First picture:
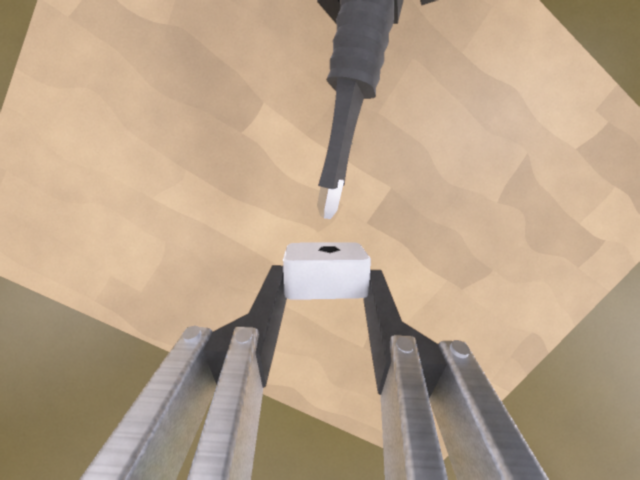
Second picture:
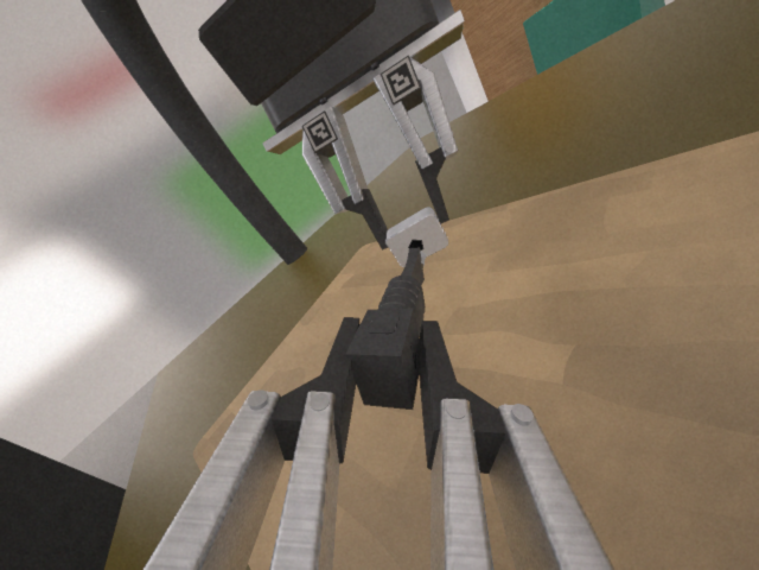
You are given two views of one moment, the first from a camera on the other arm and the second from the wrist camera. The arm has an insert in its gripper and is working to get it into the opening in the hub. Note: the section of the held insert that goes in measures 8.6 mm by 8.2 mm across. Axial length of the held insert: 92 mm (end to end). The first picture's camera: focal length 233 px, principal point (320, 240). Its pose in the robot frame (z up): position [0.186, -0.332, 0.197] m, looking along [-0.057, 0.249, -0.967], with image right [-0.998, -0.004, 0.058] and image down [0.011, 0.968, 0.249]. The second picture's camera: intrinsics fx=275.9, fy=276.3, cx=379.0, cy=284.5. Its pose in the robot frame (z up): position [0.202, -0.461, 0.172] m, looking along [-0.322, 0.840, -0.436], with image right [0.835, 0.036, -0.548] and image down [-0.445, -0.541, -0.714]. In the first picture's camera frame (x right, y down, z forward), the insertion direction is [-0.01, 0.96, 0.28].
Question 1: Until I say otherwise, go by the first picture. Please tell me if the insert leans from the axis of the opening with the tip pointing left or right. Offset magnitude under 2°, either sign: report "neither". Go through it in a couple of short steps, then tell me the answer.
Tip at (325, 217)
50 mm back along its center line: (354, 75)
If it were straight, that would be at (327, 76)
The difference has a component of 26.8 px right
At about 2.92 px/mm, that's 26.8 / 2.92 = 9.2 mm
Its back end leans asin(9.2 / 50) = 11° that way, so its tip points left
=> Left
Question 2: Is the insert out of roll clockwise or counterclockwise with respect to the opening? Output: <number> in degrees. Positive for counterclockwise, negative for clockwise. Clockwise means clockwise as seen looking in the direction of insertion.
-21
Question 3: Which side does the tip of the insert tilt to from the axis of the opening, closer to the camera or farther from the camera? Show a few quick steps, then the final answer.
If it were straight, the insert would be seen about 79° from end-on
It's seen about 75° from end-on
Its back end leans 79 - 75 = 4° closer to the camera, so its tip points farther from the camera
=> Farther
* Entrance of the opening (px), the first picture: (329, 249)
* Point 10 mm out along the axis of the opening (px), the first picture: (329, 226)
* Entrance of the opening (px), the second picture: (416, 246)
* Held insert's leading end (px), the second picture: (420, 254)
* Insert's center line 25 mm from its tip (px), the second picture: (413, 275)
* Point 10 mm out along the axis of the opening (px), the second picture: (417, 252)
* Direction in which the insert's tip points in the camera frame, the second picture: [0.25, -0.52, 0.82]
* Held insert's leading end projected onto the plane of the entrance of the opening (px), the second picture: (418, 244)
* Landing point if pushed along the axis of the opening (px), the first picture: (325, 249)
